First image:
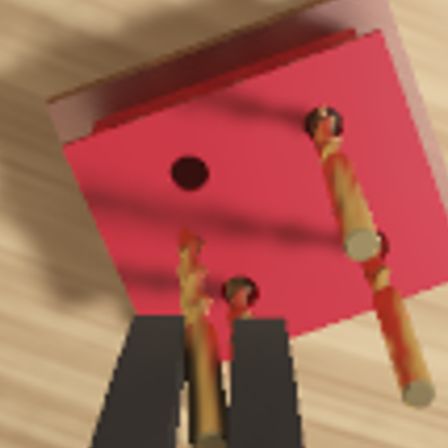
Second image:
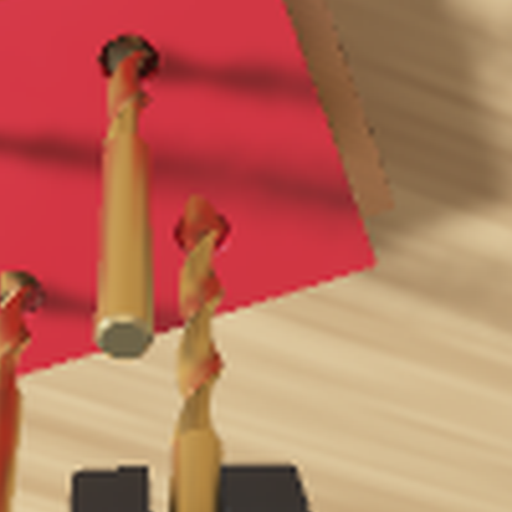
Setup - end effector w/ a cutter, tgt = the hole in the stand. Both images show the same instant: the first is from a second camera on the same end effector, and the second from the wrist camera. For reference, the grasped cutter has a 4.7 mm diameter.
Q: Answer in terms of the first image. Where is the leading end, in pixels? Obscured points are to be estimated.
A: (190, 238)
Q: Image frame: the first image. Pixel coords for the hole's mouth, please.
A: (188, 173)
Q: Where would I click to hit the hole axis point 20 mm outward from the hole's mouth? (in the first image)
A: (186, 217)
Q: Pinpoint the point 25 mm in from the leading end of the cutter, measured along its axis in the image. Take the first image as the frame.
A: (196, 296)
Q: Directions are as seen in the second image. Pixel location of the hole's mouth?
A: (202, 233)
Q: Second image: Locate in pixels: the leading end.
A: (203, 209)
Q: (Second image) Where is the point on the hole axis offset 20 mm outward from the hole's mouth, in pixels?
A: (209, 332)
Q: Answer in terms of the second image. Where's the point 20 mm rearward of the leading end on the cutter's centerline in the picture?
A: (201, 321)
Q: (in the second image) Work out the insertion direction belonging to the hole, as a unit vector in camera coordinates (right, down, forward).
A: [0.02, -0.52, 0.86]
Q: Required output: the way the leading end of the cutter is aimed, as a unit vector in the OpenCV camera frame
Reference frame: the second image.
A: [0.07, -0.55, 0.83]
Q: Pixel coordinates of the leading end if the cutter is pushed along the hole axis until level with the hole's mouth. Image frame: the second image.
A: (201, 172)
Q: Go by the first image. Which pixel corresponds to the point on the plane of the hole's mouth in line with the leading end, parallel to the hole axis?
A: (191, 219)
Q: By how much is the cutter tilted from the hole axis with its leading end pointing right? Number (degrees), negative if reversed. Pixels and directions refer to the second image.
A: +3
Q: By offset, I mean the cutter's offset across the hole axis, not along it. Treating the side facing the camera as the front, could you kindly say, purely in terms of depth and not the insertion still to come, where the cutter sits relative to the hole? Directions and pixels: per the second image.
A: In front of it
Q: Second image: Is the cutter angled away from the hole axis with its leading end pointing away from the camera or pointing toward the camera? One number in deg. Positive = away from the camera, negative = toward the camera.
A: -2
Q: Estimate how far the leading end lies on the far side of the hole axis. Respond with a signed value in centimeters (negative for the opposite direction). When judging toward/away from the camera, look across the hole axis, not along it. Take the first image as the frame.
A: +0.8
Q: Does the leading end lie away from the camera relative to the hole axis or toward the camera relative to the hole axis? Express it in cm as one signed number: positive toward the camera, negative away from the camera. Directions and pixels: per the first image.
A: -0.8
